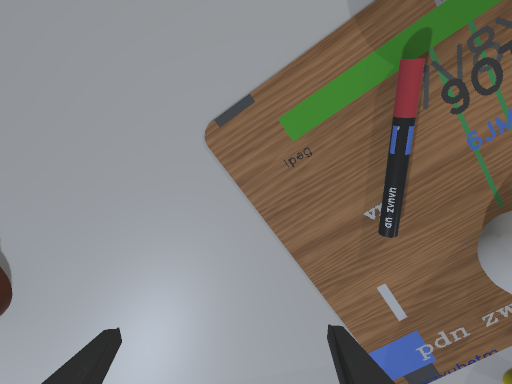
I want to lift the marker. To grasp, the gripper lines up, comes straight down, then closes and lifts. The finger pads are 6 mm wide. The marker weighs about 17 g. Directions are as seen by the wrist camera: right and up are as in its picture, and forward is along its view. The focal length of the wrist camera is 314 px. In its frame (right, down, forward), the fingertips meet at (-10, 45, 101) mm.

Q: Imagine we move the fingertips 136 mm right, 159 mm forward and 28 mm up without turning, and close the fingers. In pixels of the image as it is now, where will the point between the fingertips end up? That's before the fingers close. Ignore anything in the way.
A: (408, 212)

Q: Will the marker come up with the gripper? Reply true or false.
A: false

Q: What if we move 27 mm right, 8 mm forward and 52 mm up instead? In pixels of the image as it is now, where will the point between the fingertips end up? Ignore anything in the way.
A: (304, 172)

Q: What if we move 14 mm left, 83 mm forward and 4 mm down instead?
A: (215, 276)

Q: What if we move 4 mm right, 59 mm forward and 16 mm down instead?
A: (244, 312)

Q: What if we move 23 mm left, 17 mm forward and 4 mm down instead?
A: (166, 322)

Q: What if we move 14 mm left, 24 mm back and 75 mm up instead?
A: (155, 67)

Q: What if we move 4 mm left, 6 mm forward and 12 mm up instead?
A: (215, 290)
